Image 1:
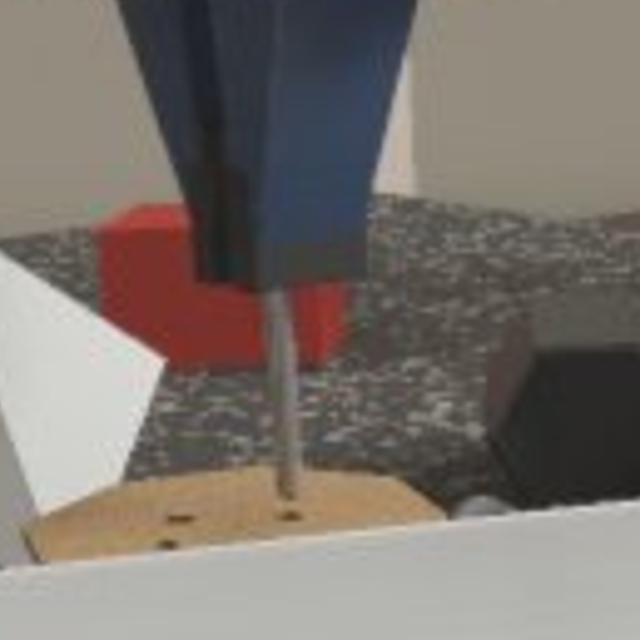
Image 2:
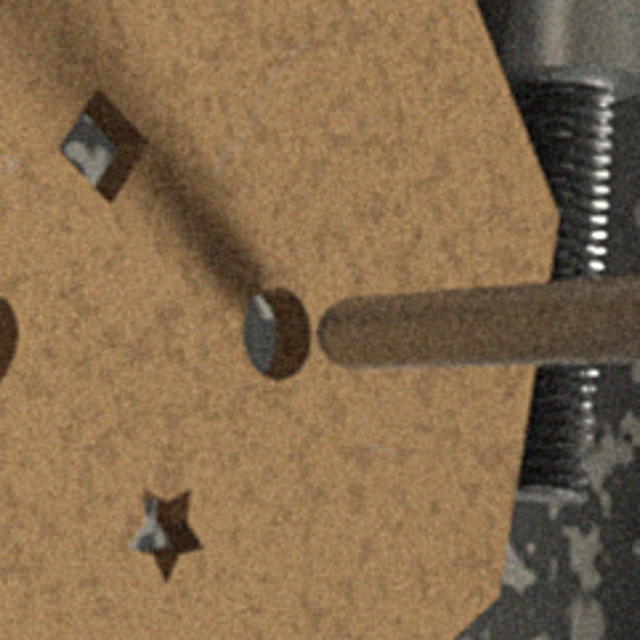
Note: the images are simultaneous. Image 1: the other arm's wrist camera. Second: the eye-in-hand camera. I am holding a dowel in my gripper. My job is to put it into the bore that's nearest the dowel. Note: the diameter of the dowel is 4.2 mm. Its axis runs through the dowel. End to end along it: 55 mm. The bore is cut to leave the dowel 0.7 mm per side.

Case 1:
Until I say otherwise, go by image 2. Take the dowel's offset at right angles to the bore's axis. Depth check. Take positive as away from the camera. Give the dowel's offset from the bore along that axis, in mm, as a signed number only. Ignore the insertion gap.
+1

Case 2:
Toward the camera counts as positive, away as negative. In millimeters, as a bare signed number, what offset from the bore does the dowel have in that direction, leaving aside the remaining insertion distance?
-1

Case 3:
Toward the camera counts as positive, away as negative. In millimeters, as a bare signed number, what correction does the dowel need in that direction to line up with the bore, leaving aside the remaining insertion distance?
1
